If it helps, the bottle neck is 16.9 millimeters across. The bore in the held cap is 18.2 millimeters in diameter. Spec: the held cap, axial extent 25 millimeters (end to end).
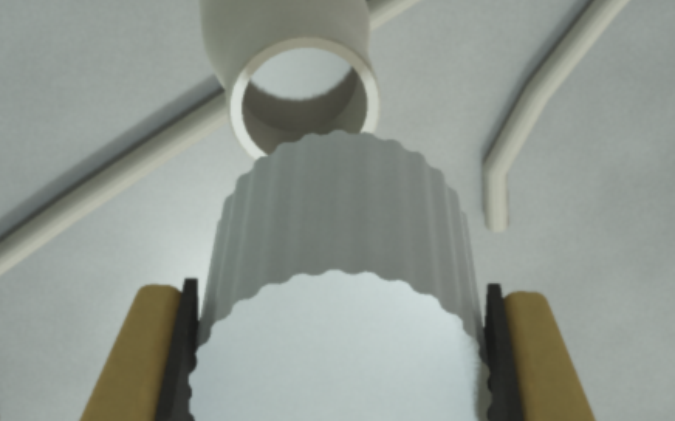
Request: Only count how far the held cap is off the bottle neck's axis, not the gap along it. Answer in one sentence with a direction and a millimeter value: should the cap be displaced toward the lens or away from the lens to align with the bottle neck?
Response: It should be displaced 1.0 mm toward the lens.
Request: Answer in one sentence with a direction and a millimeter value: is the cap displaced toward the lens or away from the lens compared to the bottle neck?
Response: It is displaced 1.0 mm away from the lens.
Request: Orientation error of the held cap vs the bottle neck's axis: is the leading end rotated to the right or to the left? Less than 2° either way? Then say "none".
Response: Right
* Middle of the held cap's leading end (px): (343, 246)
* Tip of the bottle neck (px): (304, 107)
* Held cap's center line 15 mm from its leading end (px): (341, 334)
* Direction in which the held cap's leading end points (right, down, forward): [0.00, -0.46, 0.89]
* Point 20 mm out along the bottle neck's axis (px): (323, 188)
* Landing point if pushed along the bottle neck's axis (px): (311, 114)
